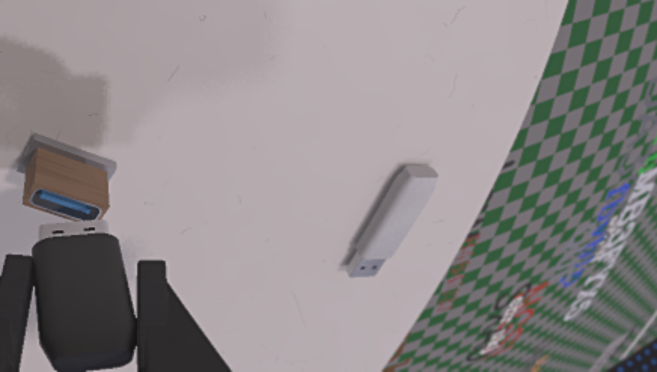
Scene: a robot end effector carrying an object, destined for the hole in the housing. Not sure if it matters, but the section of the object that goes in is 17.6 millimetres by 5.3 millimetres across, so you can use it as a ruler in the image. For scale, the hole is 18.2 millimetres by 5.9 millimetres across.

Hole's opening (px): [65, 206]
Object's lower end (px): [72, 228]
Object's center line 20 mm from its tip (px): [82, 291]
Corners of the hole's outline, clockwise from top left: [37, 187], [102, 209], [92, 222], [29, 202]
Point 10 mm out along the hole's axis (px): [65, 233]
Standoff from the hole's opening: 7.2 mm
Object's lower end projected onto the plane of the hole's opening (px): [72, 208]
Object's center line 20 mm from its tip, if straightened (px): [72, 289]
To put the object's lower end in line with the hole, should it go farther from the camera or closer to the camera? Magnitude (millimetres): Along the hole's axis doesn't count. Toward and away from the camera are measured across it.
0.8 mm closer
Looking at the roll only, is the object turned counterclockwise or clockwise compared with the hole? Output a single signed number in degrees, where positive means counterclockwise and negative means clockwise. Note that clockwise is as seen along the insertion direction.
26
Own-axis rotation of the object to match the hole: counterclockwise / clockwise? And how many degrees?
26° clockwise
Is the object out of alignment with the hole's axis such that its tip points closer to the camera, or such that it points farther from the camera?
Closer
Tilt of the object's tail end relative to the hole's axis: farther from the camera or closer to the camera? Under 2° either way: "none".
Farther
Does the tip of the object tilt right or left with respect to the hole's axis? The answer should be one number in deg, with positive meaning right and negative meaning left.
-6
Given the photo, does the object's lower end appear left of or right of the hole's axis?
Right
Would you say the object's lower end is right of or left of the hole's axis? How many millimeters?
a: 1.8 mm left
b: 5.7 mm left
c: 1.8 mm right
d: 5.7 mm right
c
